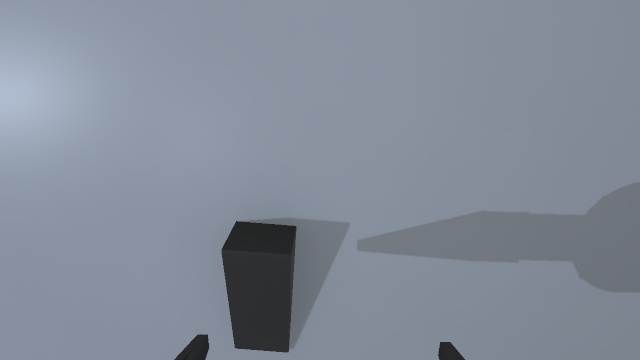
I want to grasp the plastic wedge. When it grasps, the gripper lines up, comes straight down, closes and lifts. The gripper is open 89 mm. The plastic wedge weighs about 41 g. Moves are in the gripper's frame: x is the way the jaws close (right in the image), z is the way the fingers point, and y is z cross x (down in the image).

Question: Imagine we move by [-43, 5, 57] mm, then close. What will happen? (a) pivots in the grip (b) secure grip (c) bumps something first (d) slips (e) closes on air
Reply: b

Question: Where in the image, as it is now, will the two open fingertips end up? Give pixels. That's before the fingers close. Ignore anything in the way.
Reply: [160, 267] and [327, 272]

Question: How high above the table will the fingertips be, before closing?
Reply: 11 mm
